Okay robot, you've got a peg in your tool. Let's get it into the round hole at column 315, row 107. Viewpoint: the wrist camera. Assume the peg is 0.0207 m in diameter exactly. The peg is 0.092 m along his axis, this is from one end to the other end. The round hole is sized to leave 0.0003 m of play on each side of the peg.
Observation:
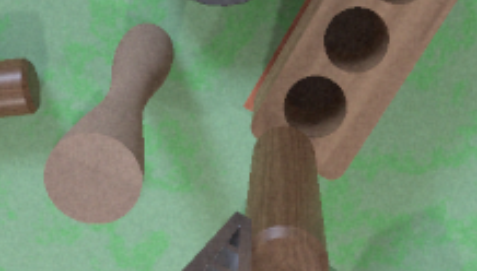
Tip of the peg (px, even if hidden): (283, 154)
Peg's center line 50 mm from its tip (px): (283, 206)
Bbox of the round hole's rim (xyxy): [283, 75, 346, 138]
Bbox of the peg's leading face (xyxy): [258, 130, 308, 178]
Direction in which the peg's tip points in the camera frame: [0.01, -0.37, 0.93]
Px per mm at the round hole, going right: 3.0

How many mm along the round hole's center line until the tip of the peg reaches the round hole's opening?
Hard to tell from nearly end-on: probably 2 to 30 mm. A side view would help.
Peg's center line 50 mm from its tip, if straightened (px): (284, 203)
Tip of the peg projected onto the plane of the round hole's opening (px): (283, 149)

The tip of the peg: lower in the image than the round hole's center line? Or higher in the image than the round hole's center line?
Lower

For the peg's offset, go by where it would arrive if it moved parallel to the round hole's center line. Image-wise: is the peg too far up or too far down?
Too far down

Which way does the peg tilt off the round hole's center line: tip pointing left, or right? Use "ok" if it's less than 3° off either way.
ok
